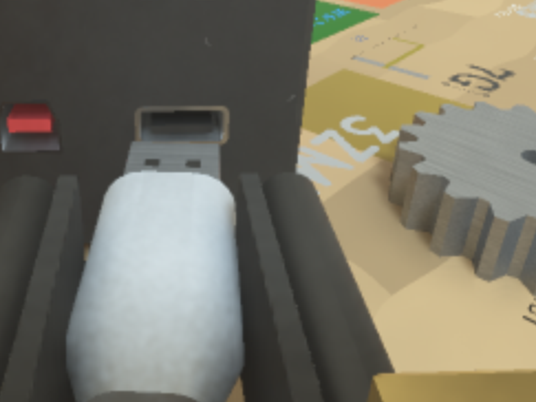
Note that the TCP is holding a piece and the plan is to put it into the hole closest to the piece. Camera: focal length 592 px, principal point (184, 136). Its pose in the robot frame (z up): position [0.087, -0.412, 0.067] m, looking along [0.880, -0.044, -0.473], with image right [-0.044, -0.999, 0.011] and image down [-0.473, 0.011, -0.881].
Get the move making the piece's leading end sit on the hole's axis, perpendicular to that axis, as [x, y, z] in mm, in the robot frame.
[0.0, -1.3, -0.2]
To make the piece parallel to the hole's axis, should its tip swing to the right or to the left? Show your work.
Tip at (175, 156)
30 mm back along its center line: (157, 317)
If it were straight, that would be at (184, 317)
The difference has a component of 27.2 px to the left
At about 10.7 px/mm, that's 27.2 / 10.7 = 2.5 mm
Its rear end leans asin(2.5 / 30) = 5° that way, so its tip points to the right
Final answer: left
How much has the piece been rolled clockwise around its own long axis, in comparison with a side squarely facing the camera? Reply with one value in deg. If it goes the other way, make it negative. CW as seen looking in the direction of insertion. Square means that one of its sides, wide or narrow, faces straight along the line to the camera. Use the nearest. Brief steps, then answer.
Across its tip, its midline runs from (131, 154) to (218, 157)
Square to the camera, that would run from (131, 151) to (218, 160)
So it's rolled about 5° anticlockwise
Final answer: -5
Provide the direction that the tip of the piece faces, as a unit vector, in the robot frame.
[1.00, -0.08, 0.00]
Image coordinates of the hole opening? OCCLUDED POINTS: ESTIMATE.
(182, 126)
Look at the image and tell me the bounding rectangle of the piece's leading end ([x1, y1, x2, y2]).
[131, 140, 219, 171]
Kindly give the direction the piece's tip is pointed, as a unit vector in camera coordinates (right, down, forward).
[0.04, -0.47, 0.88]
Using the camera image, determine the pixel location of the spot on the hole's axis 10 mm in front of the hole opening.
(185, 159)
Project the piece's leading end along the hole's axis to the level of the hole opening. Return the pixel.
(173, 125)
